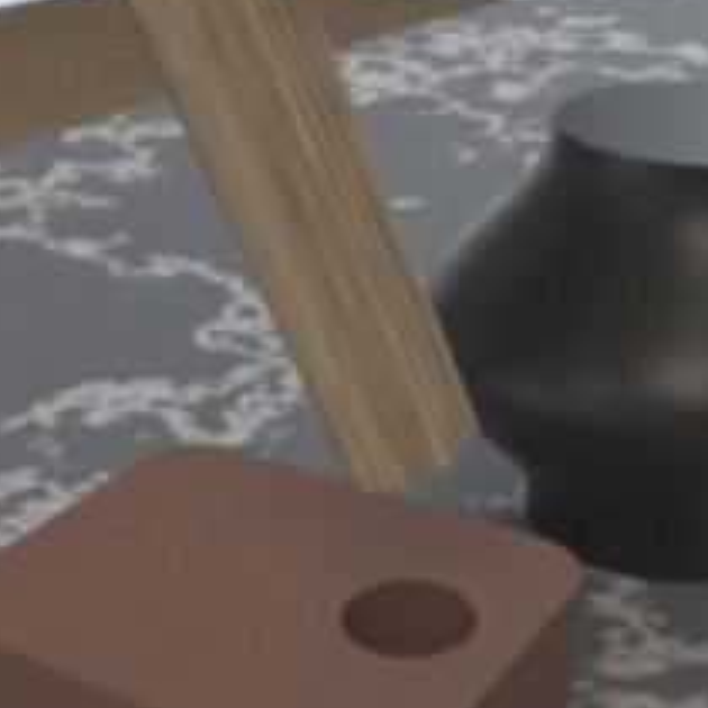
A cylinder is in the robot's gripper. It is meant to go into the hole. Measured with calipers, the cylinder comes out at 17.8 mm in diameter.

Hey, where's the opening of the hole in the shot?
(408, 617)

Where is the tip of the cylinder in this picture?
(410, 449)

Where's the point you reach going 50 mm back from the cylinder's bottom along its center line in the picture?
(242, 55)

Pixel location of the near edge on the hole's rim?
(408, 657)

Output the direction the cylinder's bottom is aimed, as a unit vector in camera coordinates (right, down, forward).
[0.38, 0.74, 0.55]

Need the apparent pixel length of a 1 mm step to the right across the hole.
7.3

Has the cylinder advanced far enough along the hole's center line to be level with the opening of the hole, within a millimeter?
No

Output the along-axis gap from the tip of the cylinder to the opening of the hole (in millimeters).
25.7 mm

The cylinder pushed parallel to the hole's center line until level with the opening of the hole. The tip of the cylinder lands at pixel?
(409, 617)

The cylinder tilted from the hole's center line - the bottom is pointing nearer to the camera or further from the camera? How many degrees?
Further, 1°

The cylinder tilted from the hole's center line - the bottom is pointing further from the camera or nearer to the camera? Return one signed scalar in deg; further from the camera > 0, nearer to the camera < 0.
1

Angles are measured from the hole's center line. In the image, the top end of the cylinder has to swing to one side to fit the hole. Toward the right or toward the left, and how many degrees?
Toward the right, 21°

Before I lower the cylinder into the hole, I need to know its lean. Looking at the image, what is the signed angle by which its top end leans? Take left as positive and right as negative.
21°
